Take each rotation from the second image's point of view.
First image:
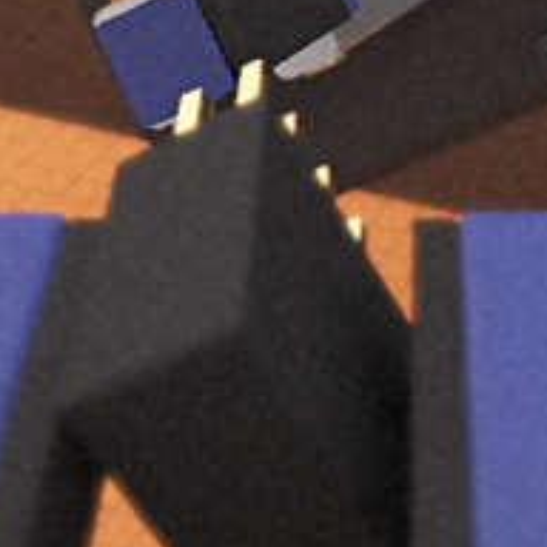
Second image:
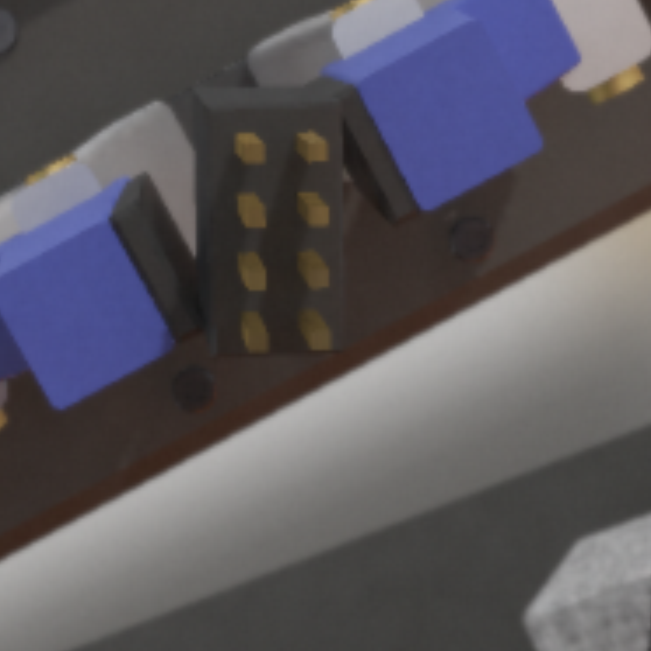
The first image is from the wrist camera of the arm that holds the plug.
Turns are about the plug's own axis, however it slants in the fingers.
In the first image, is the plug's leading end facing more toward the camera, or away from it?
Away
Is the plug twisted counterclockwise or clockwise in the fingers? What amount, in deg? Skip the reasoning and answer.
Clockwise, 27°
